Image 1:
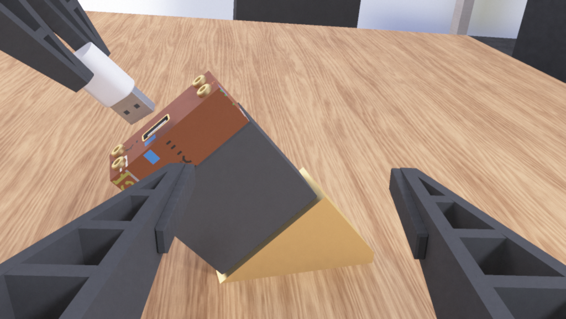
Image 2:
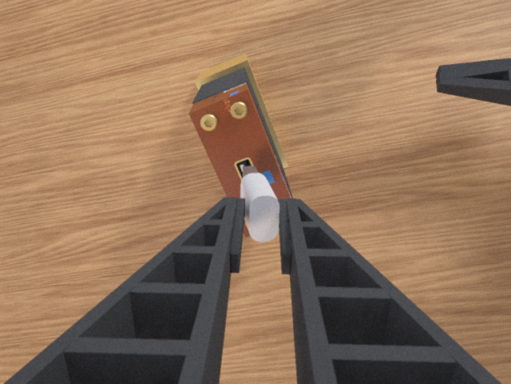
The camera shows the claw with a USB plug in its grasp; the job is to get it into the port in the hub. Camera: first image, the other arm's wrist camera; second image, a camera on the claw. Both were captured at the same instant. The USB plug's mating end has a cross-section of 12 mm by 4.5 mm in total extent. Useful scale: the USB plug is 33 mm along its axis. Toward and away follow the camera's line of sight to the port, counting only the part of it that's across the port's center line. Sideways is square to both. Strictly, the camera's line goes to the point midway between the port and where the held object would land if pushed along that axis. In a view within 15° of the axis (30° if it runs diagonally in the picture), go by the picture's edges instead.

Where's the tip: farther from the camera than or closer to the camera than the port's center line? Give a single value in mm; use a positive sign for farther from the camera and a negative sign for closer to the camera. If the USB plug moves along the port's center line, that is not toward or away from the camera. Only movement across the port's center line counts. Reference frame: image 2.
0
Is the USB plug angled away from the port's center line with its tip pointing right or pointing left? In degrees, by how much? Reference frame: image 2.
6.6° left
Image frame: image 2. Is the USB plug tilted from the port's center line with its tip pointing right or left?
Left
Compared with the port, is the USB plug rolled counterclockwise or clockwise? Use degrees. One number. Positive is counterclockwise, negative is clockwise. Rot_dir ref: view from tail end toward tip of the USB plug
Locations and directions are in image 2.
-22.1
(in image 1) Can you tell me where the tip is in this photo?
[143, 114]
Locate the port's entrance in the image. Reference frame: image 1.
[155, 127]
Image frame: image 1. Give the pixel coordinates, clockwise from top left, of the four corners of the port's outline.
[143, 135], [167, 114], [168, 119], [143, 140]
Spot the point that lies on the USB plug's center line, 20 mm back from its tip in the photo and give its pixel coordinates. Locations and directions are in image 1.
[103, 80]
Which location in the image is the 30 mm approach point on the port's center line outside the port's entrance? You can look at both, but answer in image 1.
[97, 72]
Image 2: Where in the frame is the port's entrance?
[248, 175]
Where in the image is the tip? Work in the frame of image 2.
[248, 181]
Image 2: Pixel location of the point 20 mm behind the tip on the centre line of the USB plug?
[257, 202]
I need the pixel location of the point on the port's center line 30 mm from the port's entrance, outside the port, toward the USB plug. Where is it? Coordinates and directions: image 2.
[250, 208]
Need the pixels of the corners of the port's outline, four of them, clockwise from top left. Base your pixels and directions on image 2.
[235, 163], [248, 158], [260, 187], [248, 192]
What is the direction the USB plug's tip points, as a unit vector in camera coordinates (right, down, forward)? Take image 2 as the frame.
[-0.16, -0.36, 0.92]
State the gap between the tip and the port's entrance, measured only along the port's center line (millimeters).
7
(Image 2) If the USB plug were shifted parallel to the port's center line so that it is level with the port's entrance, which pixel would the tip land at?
[248, 174]
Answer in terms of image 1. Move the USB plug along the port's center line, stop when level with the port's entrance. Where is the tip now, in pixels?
[156, 127]
